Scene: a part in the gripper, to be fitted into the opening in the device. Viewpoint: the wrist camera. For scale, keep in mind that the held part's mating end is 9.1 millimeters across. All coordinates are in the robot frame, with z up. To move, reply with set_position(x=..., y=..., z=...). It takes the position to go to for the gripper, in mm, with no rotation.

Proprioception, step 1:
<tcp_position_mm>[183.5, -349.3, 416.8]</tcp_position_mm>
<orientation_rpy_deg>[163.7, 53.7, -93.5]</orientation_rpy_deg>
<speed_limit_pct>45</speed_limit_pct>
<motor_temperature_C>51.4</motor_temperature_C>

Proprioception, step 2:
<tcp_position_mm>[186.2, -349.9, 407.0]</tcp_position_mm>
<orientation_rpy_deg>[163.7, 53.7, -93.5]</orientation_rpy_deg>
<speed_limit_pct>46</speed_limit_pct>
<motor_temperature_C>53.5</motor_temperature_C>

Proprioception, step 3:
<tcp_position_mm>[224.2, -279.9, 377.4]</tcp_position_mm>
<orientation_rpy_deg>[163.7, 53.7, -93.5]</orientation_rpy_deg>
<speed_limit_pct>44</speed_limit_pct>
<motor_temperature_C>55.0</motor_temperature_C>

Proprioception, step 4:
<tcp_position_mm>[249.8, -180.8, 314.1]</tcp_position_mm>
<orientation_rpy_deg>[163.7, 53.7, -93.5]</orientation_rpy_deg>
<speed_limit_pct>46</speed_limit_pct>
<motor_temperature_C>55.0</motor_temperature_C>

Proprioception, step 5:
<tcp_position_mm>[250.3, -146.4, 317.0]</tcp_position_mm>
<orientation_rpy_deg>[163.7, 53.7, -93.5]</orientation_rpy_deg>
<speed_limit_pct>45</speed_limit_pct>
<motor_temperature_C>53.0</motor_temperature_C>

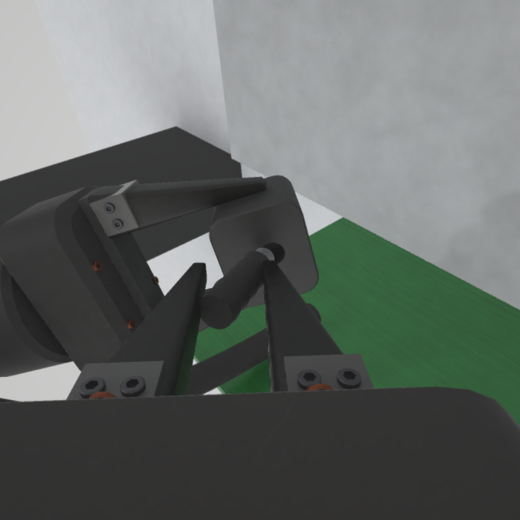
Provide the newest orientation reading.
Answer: [163.7, 53.7, -93.5]
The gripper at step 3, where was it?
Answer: [224.2, -279.9, 377.4]
